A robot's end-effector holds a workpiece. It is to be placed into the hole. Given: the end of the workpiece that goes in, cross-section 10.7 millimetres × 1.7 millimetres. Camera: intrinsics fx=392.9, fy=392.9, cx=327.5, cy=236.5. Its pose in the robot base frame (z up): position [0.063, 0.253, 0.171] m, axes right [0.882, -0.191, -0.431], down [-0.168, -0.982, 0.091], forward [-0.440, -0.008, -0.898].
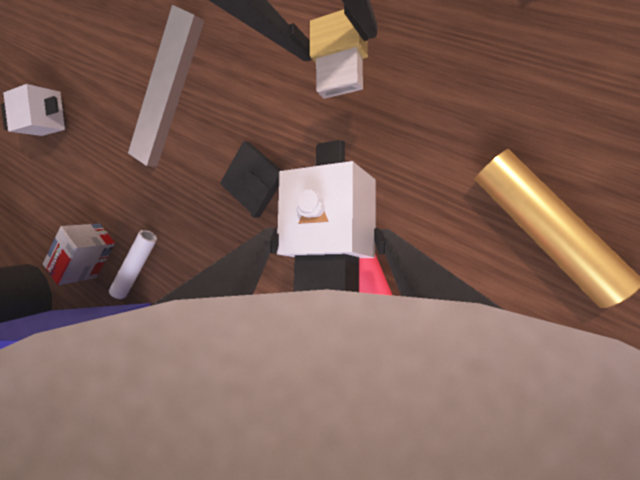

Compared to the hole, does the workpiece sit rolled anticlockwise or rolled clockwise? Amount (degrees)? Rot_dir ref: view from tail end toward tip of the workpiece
2° anticlockwise
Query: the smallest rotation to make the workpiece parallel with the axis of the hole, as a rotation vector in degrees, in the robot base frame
[-1, 1, 2]
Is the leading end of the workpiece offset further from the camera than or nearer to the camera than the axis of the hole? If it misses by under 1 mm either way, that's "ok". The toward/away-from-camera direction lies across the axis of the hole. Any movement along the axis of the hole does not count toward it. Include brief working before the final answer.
Tip at [329, 142], hole at [339, 90]
Gap along the axis ≈ 17.5 mm
Pushed straight in, it lands at [328, 93]
Its miss has a component of 2.5 px further from the camera
Scale that way ≈ 1.58 px/mm
Offset = 2.5 / 1.58 = 1.6 mm
Answer: further
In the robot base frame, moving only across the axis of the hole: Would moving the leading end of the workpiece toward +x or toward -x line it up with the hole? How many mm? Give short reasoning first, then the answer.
Move to the right ≈ 3.6 mm, along [0.89, -0.18, -0.41]
Move further from the camera ≈ -1.6 mm, along [-0.44, -0.18, -0.88]
x: 3.6 × 0.89 + -1.6 × -0.44 = 3.9 mm
Answer: 3.9 mm +x
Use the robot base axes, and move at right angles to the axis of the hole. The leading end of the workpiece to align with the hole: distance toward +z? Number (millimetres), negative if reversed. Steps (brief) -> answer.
Move to the right ≈ 3.6 mm, along [0.89, -0.18, -0.41]
Move further from the camera ≈ -1.6 mm, along [-0.44, -0.18, -0.88]
z: 3.6 × -0.41 + -1.6 × -0.88 = -0.1 mm
Answer: -0.1
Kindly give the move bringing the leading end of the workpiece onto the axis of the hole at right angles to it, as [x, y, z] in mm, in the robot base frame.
[4.0, -0.4, -0.1]
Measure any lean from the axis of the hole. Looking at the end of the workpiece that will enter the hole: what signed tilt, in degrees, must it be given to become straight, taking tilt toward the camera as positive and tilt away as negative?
-2°
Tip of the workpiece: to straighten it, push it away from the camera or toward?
Away
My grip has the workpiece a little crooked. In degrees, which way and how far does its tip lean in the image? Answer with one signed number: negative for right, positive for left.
-2°
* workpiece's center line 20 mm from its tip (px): [328, 201]
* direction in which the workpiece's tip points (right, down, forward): [0.02, -0.99, 0.14]
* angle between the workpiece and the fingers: 66°
